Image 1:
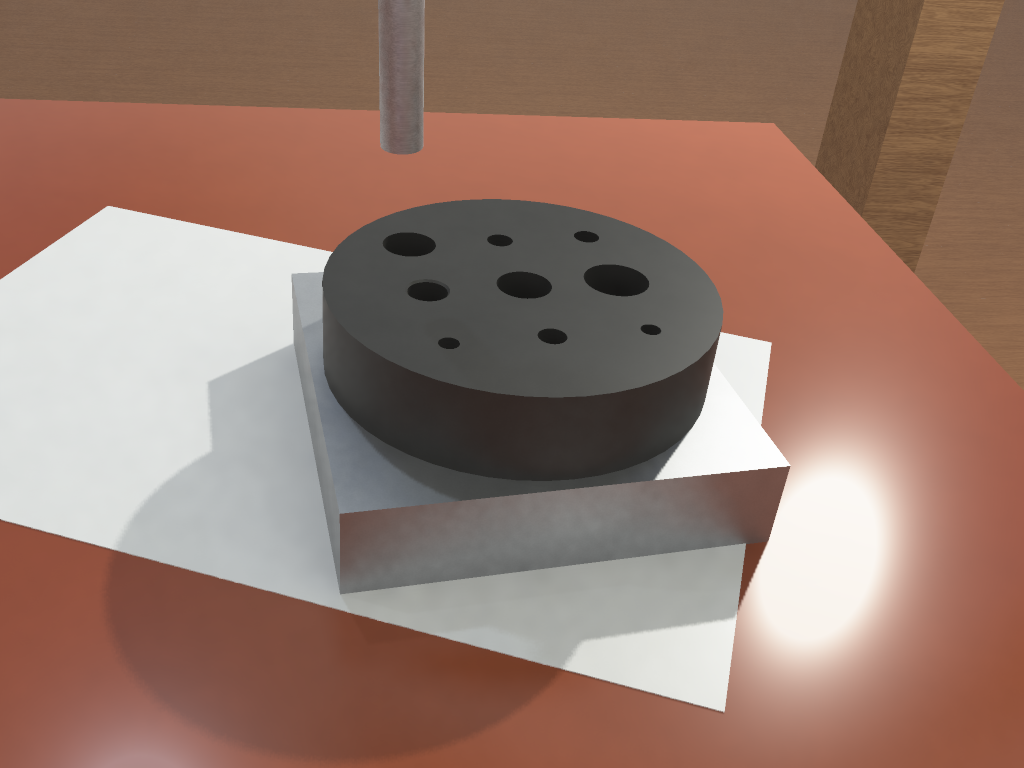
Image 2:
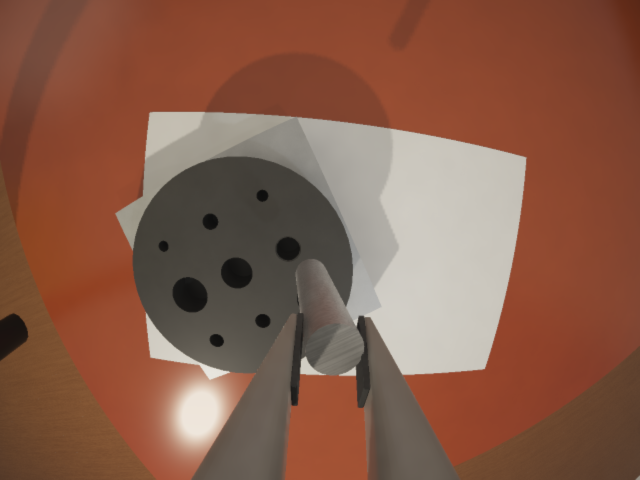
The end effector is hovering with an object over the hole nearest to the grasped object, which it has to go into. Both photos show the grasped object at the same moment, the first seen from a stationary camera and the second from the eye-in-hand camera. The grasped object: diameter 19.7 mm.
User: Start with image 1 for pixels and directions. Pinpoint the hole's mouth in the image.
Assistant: [427, 290]
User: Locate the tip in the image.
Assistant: [401, 145]
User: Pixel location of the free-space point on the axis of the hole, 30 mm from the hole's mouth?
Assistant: [430, 235]
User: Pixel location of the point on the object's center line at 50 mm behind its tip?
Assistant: [401, 37]
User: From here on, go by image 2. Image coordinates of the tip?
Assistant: [311, 274]
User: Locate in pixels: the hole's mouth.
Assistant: [288, 249]
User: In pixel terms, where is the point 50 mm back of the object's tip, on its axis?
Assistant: [318, 299]
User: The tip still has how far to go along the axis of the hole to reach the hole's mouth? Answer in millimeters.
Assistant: 73 mm
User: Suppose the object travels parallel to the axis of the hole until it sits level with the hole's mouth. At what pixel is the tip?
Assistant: [306, 249]
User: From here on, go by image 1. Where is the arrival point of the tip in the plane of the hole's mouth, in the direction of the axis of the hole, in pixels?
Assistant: [397, 284]
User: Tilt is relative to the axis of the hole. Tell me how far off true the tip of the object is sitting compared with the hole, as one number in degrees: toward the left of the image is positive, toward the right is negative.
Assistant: -2°
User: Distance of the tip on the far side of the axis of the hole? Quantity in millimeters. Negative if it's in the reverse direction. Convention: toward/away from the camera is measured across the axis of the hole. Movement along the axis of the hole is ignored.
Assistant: 4
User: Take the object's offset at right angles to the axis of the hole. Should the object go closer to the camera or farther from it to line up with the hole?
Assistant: Closer
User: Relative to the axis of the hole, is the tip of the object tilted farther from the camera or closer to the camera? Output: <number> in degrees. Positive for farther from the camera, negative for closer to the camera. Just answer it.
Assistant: 2
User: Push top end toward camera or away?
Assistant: away
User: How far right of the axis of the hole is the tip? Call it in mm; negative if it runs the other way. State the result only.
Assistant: -15
